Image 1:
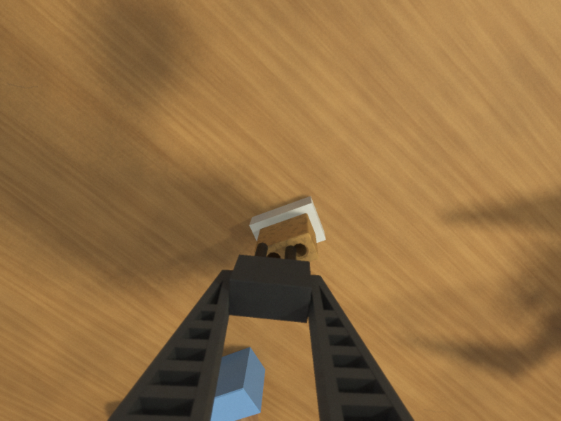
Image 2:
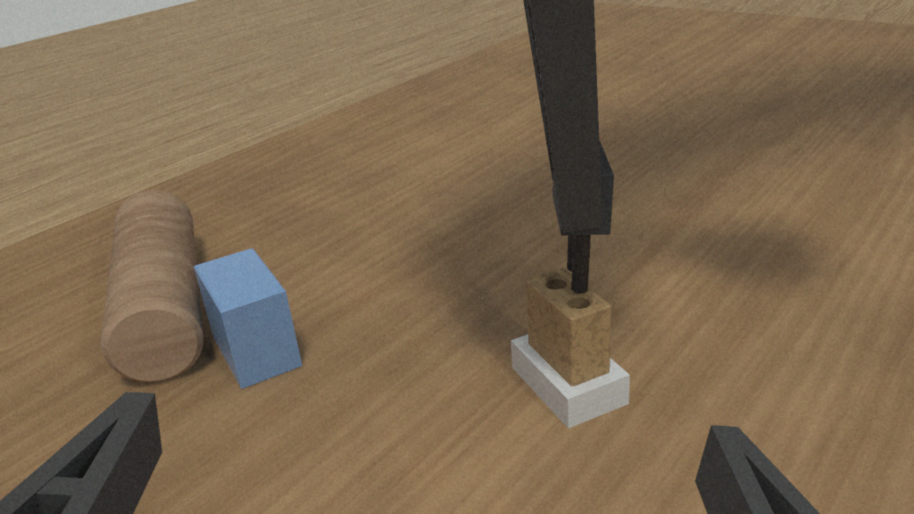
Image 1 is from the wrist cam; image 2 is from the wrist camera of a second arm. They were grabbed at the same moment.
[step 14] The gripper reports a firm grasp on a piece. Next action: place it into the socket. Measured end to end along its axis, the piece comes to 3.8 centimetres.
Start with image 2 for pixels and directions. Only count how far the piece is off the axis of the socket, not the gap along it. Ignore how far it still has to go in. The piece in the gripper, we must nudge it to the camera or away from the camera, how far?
To the camera, 4.8 mm.

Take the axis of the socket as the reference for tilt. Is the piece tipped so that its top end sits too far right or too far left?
right

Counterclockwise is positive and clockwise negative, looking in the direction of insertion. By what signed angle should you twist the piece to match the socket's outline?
+26.5°

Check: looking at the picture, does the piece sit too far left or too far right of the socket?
Too far right
